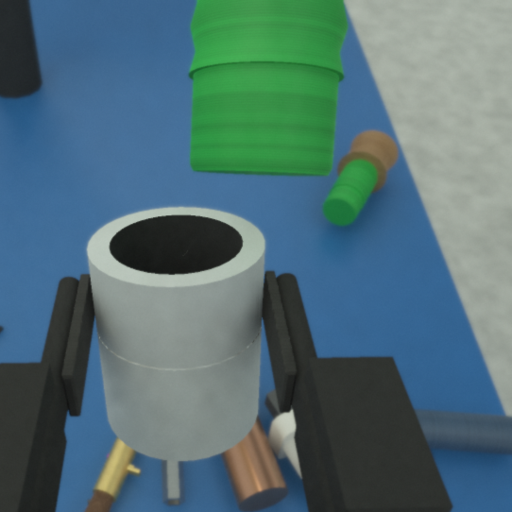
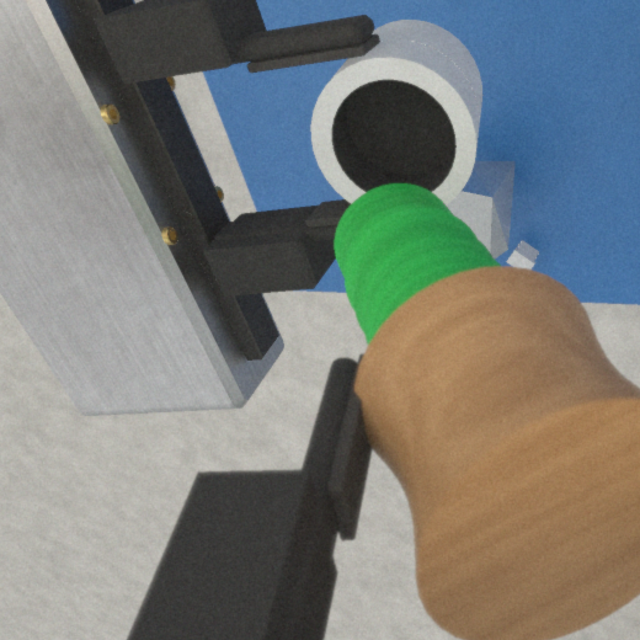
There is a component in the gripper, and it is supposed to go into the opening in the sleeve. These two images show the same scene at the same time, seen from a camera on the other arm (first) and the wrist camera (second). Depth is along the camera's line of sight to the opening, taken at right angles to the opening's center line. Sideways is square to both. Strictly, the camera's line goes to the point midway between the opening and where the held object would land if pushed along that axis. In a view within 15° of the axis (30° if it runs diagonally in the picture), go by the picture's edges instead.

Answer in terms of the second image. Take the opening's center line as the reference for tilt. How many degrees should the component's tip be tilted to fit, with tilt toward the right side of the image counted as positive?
20°

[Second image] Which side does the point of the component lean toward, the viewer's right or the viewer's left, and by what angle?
The viewer's left, 20°

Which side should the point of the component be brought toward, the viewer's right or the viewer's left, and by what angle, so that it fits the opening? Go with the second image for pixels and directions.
The viewer's right, 20°

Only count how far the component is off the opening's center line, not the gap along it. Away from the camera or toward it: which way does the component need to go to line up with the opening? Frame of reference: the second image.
toward

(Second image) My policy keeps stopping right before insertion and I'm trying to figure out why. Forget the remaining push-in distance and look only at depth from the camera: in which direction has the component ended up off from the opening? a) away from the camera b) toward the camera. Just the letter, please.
a

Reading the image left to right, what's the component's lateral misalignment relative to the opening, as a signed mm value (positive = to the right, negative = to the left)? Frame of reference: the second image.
+7.8 mm

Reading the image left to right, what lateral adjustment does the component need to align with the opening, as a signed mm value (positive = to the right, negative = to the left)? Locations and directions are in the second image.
-7.8 mm
